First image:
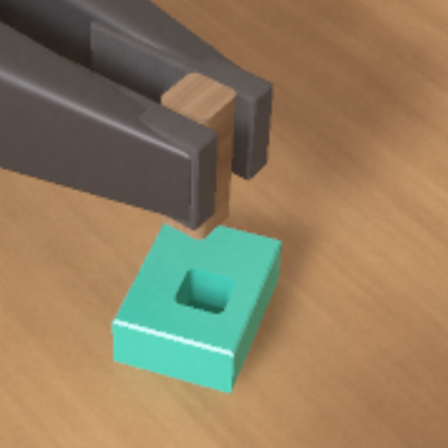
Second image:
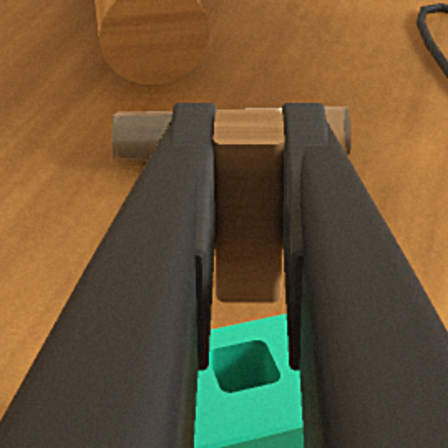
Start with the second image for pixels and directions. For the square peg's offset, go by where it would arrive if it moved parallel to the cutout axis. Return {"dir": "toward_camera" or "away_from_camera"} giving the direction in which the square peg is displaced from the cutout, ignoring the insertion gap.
{"dir": "toward_camera"}
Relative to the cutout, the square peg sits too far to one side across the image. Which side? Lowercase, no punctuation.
right
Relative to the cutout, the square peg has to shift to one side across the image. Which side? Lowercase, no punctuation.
left
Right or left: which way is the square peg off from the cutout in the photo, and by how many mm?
Right, 1 mm
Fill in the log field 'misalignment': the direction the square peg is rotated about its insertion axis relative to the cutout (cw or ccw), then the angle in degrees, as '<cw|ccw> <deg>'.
cw 17
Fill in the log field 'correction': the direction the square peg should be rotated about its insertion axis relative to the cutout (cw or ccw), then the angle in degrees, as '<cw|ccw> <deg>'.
ccw 17
